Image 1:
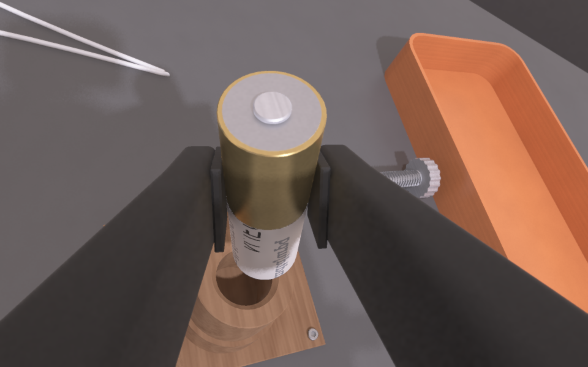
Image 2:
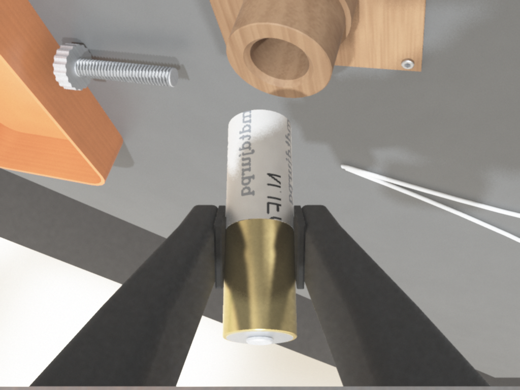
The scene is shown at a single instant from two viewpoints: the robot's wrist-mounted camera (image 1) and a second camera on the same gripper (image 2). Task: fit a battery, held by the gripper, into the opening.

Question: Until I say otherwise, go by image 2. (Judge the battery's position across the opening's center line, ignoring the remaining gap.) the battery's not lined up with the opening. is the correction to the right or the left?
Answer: to the left

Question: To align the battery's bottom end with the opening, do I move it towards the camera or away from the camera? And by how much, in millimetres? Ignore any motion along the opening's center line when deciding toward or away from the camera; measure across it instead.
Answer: 0.3 mm away

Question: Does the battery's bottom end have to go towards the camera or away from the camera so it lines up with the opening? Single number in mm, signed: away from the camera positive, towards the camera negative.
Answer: 0.3

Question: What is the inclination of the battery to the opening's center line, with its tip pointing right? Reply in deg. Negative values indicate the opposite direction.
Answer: -16

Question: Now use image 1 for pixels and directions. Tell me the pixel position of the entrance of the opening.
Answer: (246, 275)

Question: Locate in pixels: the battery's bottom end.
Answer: (264, 248)

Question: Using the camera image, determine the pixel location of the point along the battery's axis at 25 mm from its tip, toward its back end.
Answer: (266, 214)

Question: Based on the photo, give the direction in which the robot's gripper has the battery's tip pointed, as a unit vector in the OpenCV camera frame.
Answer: [-0.08, 0.50, 0.86]

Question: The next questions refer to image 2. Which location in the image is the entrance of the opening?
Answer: (277, 64)

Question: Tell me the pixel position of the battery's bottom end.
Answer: (259, 126)

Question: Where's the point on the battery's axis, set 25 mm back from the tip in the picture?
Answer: (259, 193)

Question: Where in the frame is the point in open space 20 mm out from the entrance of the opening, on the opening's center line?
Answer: (262, 108)

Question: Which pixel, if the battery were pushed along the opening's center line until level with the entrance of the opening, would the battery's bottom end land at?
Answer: (280, 64)

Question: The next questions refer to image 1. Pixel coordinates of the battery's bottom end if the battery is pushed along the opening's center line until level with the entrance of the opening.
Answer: (243, 275)
